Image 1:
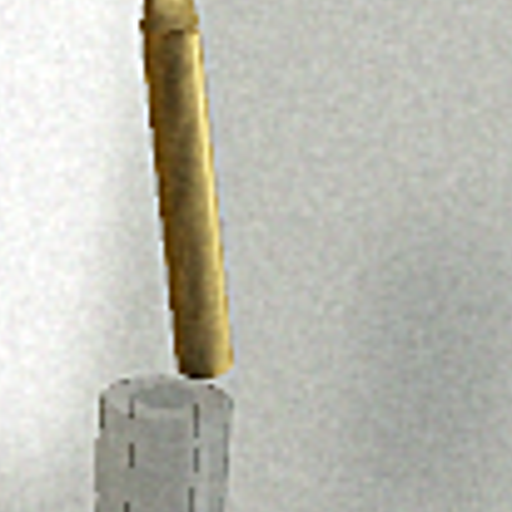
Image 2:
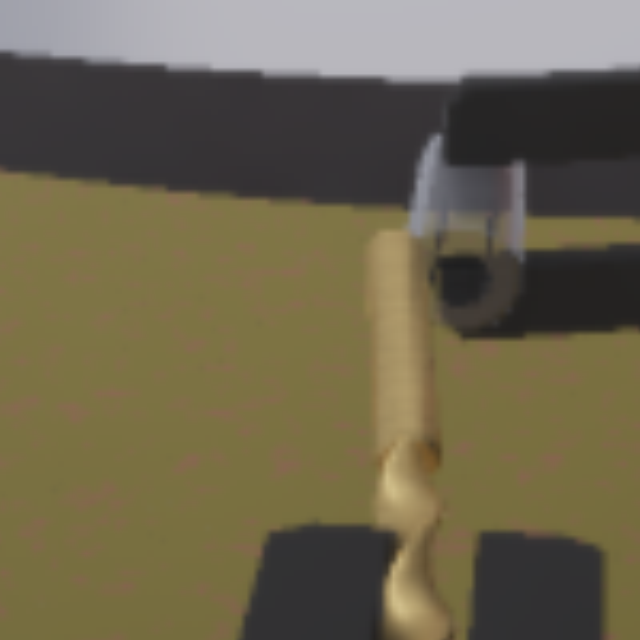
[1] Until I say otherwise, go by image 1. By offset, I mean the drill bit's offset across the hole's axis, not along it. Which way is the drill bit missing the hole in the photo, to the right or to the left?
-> It's missing it to the right.

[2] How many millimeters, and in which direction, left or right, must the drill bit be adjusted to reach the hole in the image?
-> 2.9 mm, left

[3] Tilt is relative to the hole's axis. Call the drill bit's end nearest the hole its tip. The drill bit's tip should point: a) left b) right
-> a

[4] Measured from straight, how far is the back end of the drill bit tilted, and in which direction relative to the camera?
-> 6°, toward the camera

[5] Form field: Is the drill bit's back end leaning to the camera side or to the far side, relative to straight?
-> The back end leans 6° to the camera side.

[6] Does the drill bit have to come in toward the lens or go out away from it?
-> in

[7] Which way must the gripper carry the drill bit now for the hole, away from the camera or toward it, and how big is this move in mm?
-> Toward the camera, 5.2 mm.

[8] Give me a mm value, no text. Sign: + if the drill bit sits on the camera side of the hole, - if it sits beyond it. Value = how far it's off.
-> -5.2
